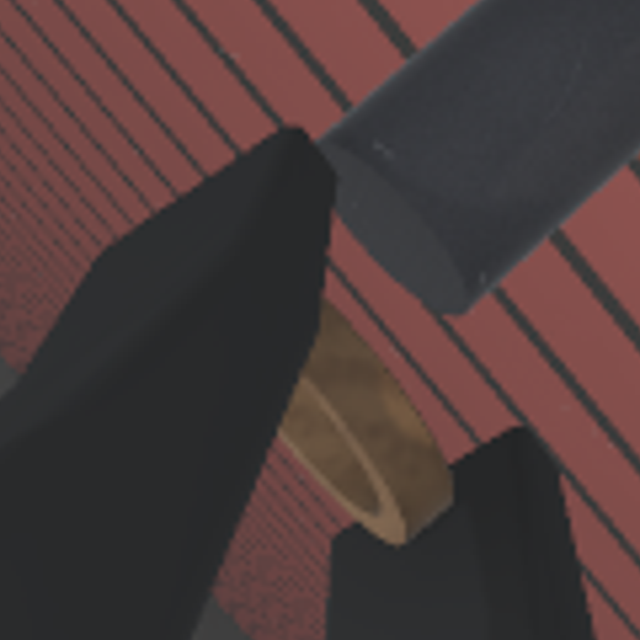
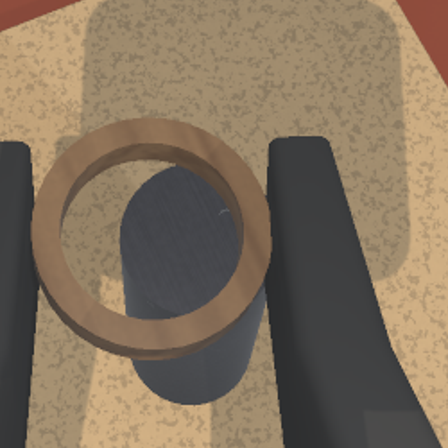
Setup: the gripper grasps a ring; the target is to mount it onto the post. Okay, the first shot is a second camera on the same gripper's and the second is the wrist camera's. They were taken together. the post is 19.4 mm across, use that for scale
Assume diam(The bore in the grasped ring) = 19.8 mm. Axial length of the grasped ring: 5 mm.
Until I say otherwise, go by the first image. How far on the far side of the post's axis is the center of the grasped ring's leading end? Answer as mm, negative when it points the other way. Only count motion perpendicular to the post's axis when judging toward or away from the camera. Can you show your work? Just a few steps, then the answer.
The first image: leading end at (349, 379), post at (387, 230)
The second image: leading end at (149, 243), post at (199, 237)
Let g be the gap along the axis, d the offset away from the first image's camera, and s the offset downward in the first image
s ≈ 7.1 mm
In the first image it looks 10.4 mm out along the axis: 0.96 g + 0.28 d - 0.01 s = 10.4
In the second image it looks -1.2 mm out along the axis: 0.3 g + 0.86 d - 0.42 s = -1.2
Solving: g = 11.5 mm, d = -1.9 mm
Final answer: -1.9
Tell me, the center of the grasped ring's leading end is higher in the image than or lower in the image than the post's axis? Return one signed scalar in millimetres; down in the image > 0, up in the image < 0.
7.1
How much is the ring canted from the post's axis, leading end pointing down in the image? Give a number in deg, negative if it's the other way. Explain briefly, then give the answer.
Leading end at (349, 379)
10 mm back along its center line: (254, 456)
If it were straight, that would be at (259, 462)
The difference has a component of 7.7 px up in the image
At about 12.5 px/mm, that's 7.7 / 12.5 = 0.6 mm
Its back end leans asin(0.6 / 10) = 3° that way, so its leading end points down in the image
Final answer: 3
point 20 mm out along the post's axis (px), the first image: (211, 387)
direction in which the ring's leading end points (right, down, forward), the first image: [0.76, -0.60, 0.27]
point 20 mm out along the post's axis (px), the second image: (205, 180)
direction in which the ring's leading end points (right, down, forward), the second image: [-0.04, 0.45, 0.89]
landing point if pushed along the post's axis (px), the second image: (150, 272)
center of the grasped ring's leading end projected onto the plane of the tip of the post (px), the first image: (449, 288)
